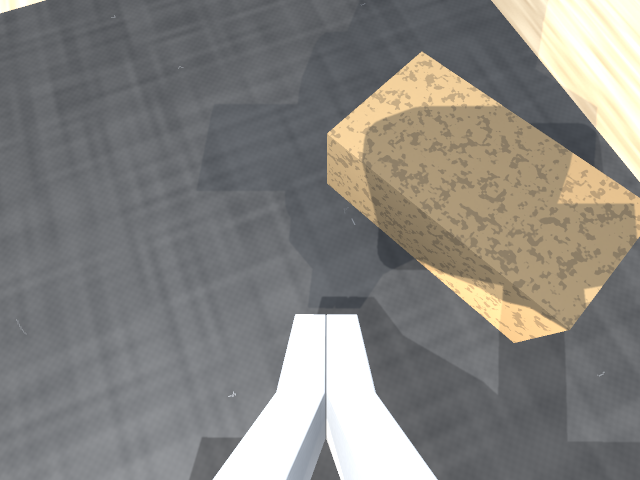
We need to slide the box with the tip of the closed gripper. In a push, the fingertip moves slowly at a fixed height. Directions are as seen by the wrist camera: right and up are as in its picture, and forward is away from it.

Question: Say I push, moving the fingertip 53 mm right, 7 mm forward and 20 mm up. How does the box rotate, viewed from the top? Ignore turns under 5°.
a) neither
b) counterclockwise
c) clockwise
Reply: b

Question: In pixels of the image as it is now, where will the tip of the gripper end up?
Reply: (514, 258)
